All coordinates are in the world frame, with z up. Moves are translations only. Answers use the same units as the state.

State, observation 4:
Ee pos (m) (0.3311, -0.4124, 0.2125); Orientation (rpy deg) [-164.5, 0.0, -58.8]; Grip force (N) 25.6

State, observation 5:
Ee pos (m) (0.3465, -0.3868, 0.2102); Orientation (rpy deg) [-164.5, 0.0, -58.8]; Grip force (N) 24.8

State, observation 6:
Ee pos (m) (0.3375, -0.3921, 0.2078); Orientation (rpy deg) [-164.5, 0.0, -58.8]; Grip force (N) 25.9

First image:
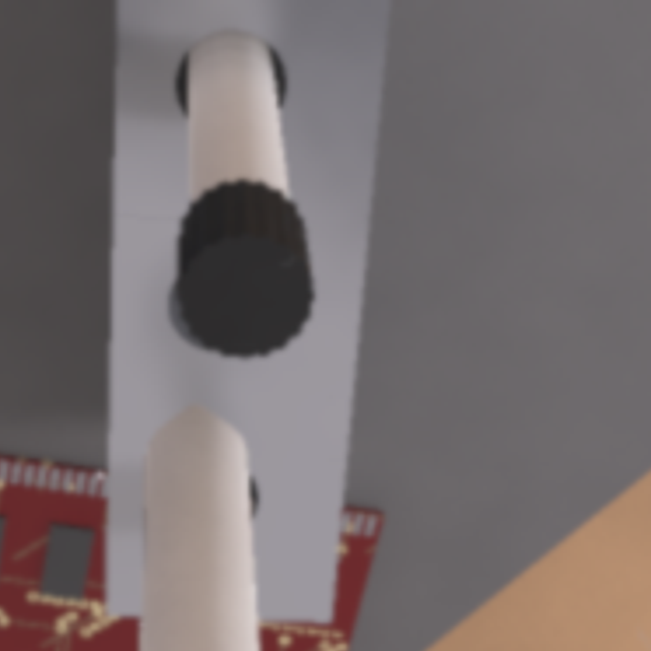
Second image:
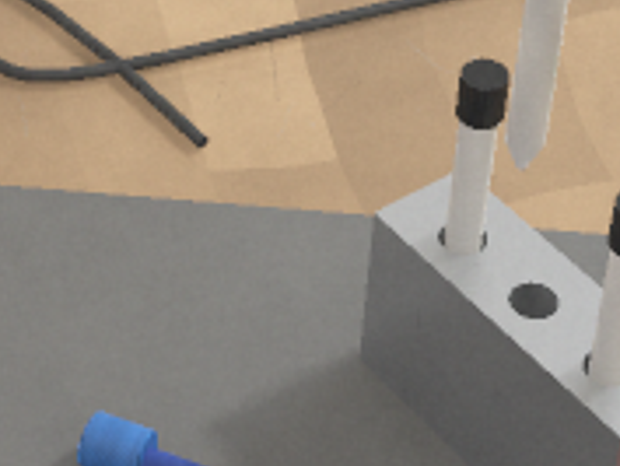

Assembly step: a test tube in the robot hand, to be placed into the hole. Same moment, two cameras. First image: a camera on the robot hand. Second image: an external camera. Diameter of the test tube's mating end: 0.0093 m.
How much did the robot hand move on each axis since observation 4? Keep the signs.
(0.0064, 0.0203, -0.0047)

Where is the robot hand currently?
(0.3375, -0.3921, 0.2078)
